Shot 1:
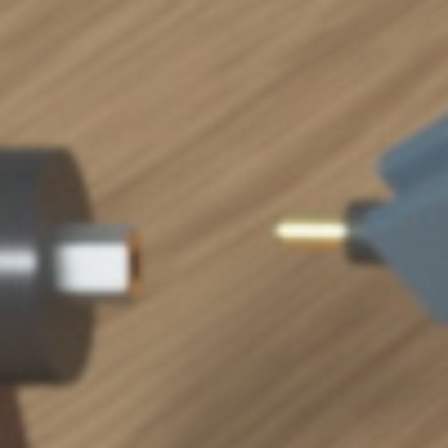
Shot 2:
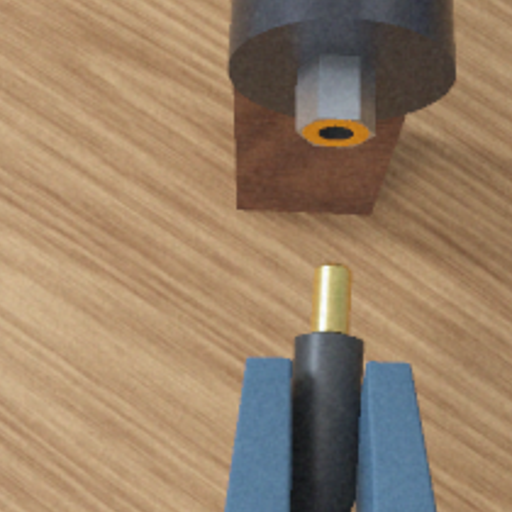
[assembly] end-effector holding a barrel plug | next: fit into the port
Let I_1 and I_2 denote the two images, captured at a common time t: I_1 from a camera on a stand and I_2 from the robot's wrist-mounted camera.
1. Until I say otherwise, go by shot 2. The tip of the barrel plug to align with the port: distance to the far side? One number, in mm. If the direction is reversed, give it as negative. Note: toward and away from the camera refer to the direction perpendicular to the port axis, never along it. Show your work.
Shot 2: tip at (333, 266), port at (335, 133)
Shot 1: tip at (279, 231), port at (134, 264)
Let g be the gap along the axis, d the offset away from shot 2's camera, and s the offset to the right in shot 2
s ≈ 0.0 mm
In shot 2 it looks 19.1 mm out along the axis: 0.91 g + 0.41 d = 19.1
In shot 1 it looks -5.1 mm across the axis (down is positive): 0.77 d - 0.63 s = -5.1
Solving: g = 24.0 mm, d = -6.6 mm
So: 6.6
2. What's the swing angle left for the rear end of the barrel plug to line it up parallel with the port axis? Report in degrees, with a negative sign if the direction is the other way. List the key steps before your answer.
Tip at (333, 266)
30 mm back along its center line: (321, 475)
If it were straight, that would be at (328, 475)
The difference has a component of 7.1 px left
At about 7.23 px/mm, that's 7.1 / 7.23 = 1.0 mm
Its rear end leans asin(1.0 / 30) = 2° that way, so its tip points right
So: -2
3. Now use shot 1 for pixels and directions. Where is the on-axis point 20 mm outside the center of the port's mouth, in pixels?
(262, 264)
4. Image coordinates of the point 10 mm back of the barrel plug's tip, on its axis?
(344, 232)
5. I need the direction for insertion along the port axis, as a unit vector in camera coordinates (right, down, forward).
[-1.00, -0.01, 0.06]
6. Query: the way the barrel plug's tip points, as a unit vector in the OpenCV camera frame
[-1.00, -0.03, 0.08]
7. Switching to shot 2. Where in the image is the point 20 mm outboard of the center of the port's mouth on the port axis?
(334, 254)
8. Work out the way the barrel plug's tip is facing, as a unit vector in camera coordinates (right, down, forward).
[0.07, -0.99, 0.15]
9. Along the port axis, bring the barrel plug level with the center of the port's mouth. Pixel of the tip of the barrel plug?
(335, 115)
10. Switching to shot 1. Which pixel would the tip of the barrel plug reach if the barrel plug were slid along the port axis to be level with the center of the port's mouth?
(126, 230)
